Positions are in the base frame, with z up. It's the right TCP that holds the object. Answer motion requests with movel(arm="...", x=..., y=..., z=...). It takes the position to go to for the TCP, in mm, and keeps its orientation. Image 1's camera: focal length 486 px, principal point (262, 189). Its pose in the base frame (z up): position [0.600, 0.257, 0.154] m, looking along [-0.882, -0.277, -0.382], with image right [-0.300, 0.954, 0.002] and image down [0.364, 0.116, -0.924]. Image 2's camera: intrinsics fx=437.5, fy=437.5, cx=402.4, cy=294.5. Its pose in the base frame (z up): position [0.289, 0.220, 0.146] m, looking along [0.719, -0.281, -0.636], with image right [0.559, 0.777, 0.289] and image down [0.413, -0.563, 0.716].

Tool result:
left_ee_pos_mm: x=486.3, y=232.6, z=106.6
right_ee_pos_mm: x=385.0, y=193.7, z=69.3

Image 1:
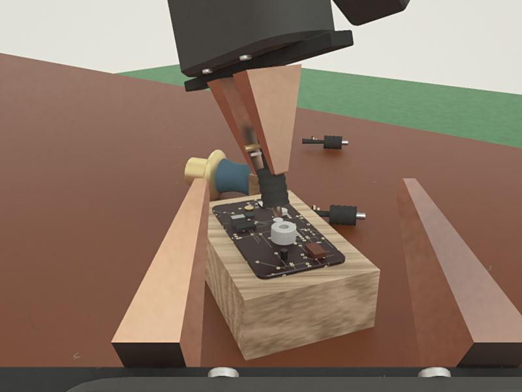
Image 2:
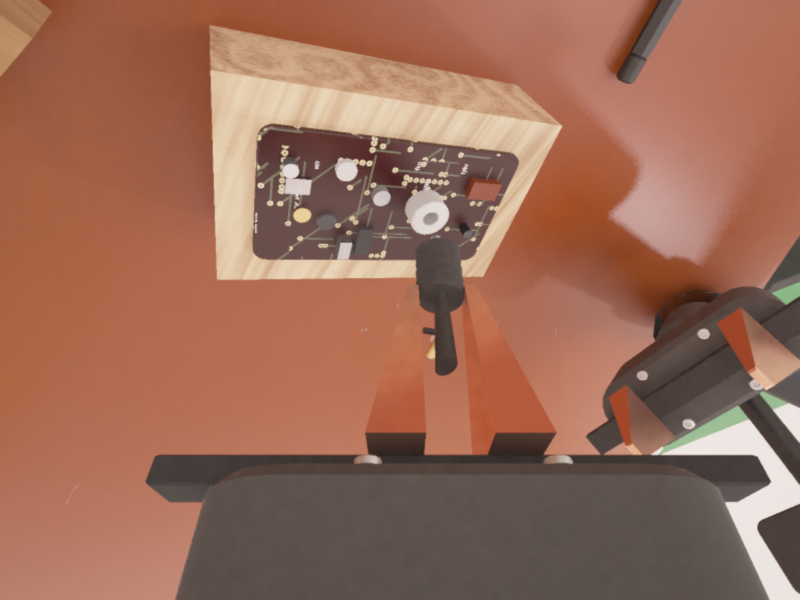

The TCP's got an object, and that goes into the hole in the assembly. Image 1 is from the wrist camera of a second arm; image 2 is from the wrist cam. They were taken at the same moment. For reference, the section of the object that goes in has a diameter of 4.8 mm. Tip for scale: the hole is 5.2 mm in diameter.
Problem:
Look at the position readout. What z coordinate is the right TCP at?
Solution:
69.3
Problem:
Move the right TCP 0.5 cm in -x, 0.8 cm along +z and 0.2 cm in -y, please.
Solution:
movel(arm="right", x=380.0, y=191.7, z=77.3)
